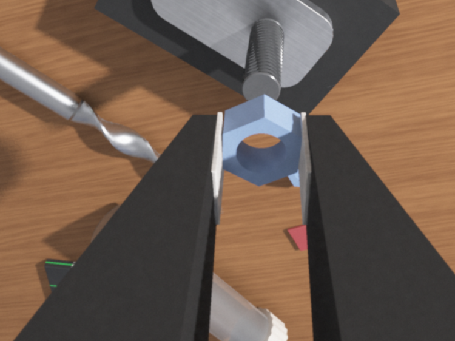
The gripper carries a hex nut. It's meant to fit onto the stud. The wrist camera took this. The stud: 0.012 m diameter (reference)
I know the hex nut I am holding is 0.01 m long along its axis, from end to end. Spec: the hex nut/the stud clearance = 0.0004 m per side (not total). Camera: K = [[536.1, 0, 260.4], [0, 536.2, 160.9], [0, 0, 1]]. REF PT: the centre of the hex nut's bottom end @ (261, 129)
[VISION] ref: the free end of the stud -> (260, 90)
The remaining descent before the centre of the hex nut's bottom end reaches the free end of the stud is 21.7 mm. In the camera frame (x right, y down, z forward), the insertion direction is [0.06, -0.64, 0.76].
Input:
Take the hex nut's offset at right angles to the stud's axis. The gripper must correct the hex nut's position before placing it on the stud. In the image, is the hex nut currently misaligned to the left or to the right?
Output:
To the right
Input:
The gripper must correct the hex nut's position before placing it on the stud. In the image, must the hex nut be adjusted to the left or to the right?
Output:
To the left
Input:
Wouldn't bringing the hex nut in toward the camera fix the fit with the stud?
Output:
No
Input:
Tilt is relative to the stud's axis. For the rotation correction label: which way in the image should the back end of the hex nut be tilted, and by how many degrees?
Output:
Left, 3°
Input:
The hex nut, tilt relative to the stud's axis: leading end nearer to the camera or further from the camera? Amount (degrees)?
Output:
0°
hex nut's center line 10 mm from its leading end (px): (261, 153)
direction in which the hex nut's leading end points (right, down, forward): [0.00, -0.64, 0.76]
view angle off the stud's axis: 33°
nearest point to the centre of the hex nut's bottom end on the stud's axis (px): (255, 134)
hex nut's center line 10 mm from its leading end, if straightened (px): (259, 153)
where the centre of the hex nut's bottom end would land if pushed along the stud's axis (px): (266, 85)
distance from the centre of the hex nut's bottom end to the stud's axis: 2.4 mm
